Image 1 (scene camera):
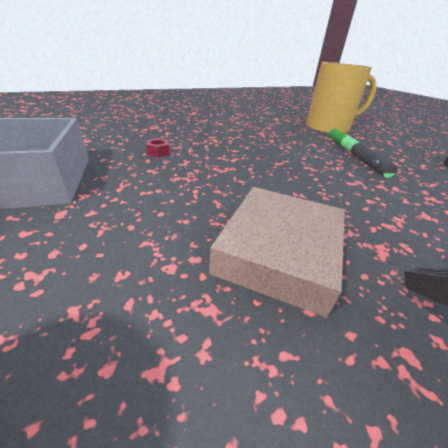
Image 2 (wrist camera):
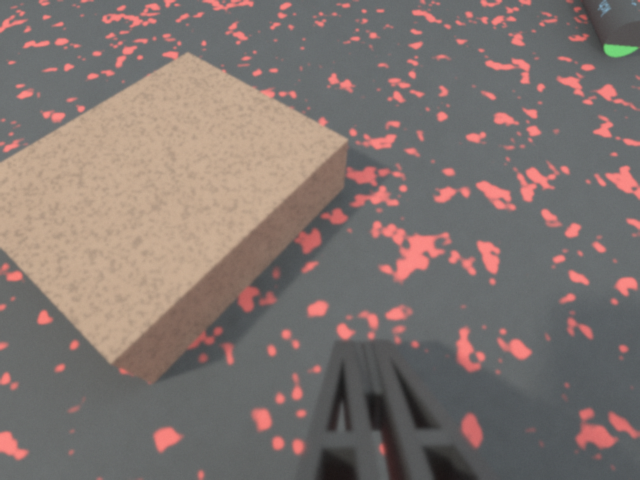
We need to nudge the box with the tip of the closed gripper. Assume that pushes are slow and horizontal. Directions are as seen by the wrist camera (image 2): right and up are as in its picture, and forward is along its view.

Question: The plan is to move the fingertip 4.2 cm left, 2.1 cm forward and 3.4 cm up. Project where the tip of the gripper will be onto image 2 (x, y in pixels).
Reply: (200, 211)

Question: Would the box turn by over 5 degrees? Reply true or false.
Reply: false
